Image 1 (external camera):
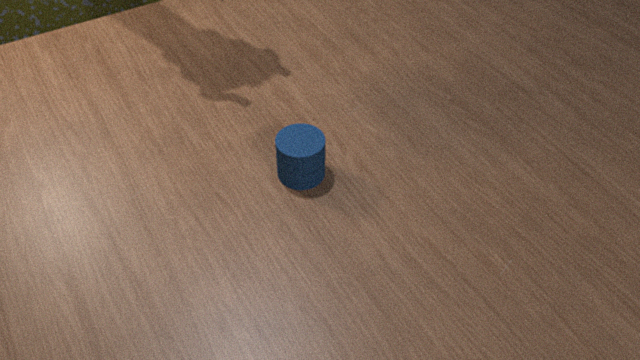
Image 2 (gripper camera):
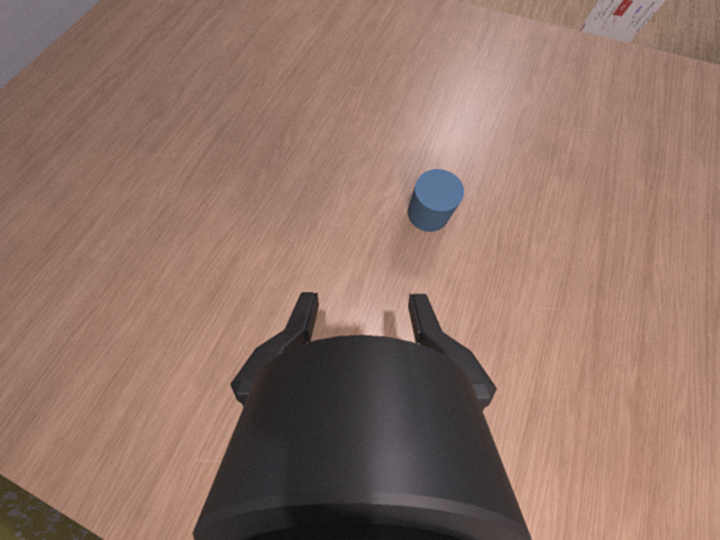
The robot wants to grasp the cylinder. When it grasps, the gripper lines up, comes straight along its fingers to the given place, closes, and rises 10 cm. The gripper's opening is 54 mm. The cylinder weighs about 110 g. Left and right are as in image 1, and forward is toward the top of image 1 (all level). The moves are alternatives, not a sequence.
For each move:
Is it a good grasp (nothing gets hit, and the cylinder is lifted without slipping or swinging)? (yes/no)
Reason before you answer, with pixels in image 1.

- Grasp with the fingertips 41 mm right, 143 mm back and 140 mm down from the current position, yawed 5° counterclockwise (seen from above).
Open fingertips: [268, 172] and [294, 145]
Their height above the table: 10 mm
Way in: clear.
The fingers overlap it by 6 mm from their tips.
They meet a corner or a slope.
That's too steep for friction to hold.
Answer: no

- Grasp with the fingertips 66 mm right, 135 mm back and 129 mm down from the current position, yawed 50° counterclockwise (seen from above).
Open fingertips: [298, 131] and [307, 163]
Their height above the table: 21 mm
Way in: a finger hits the cylinder at [277, 147].
Answer: no
